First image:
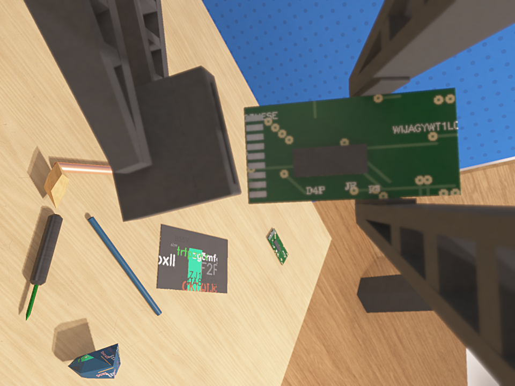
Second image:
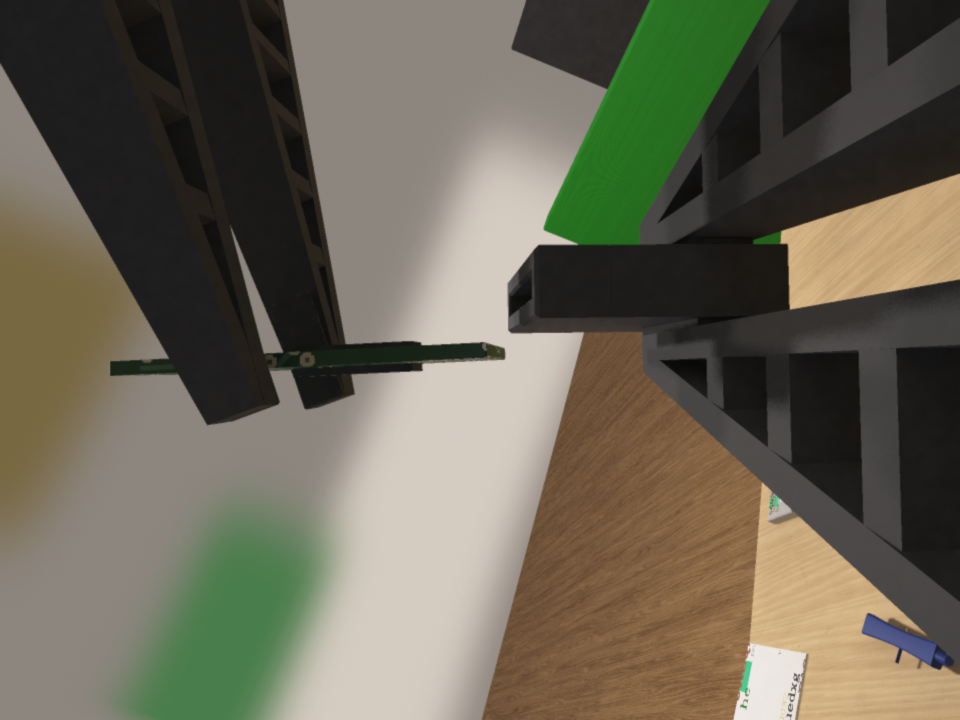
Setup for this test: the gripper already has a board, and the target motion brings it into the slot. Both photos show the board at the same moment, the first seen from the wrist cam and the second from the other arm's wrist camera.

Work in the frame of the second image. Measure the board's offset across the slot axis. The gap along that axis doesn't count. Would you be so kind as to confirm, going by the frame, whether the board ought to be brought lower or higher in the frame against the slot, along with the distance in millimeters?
Higher, 6.2 mm

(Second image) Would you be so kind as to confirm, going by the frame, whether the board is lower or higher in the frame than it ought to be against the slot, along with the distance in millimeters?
Lower, 6.2 mm

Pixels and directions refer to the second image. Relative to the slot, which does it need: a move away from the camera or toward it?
toward

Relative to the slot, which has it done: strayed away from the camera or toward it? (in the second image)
away

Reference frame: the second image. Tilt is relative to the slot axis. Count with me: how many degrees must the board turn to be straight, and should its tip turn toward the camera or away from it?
11 degrees, away from the camera.

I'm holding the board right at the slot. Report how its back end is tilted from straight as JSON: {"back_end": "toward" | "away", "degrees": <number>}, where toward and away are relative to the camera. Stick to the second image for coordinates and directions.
{"back_end": "away", "degrees": 11}

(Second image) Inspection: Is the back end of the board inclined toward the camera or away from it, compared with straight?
The back end is inclined 11° away from the camera.

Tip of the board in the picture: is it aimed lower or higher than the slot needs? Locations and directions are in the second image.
higher

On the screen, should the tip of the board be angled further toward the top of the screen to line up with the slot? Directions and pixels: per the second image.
No

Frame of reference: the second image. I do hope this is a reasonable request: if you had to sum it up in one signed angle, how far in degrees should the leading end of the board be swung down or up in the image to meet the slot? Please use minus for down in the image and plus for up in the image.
-2°
